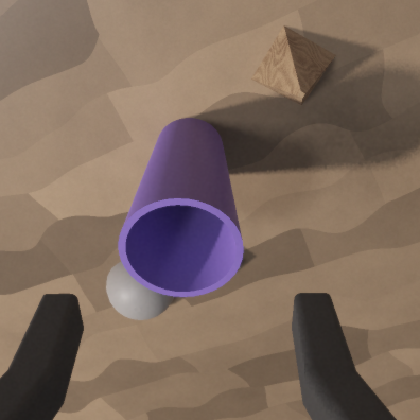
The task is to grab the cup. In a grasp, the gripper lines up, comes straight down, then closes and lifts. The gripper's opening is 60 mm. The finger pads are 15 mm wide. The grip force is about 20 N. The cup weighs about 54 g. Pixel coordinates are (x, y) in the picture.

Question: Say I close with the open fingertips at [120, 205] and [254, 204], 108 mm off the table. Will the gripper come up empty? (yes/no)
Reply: yes
